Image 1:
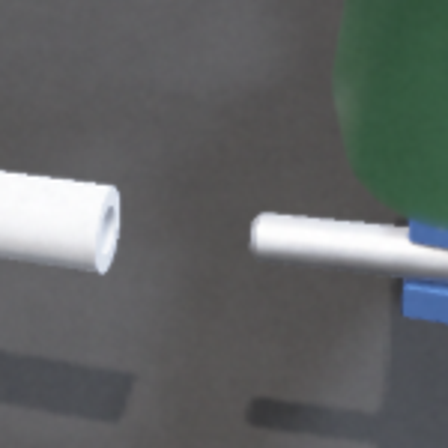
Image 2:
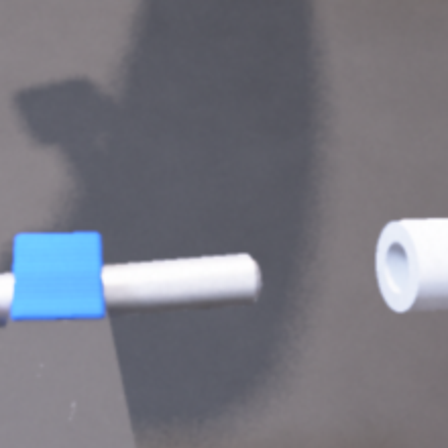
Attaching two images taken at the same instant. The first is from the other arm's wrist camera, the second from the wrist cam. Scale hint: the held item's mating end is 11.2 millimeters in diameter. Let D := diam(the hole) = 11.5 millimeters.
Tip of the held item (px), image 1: (252, 236)
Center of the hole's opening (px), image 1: (107, 230)
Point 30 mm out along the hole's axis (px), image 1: (235, 248)
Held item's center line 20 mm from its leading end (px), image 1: (342, 246)
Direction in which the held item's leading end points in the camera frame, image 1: [-0.96, -0.09, 0.26]
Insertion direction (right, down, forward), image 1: [-0.94, -0.12, 0.31]
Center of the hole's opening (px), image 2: (396, 266)
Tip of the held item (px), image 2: (255, 279)
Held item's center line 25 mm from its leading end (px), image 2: (142, 288)
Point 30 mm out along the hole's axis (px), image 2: (264, 272)
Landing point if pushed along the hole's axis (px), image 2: (404, 273)
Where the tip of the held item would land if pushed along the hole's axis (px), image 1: (111, 217)
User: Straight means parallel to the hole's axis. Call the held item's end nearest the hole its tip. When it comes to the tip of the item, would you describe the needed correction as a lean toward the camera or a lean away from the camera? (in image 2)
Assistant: Toward
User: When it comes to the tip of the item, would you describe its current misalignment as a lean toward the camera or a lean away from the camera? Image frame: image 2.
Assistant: Away
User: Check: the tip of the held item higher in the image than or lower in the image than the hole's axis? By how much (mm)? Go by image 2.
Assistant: 1.5 mm lower
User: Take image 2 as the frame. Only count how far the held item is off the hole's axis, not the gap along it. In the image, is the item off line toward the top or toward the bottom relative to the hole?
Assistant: Toward the bottom
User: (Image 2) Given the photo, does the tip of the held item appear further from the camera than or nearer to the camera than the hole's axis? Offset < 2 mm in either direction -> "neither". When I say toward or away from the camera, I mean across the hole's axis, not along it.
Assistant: Nearer
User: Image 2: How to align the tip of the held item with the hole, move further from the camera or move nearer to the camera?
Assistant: Further
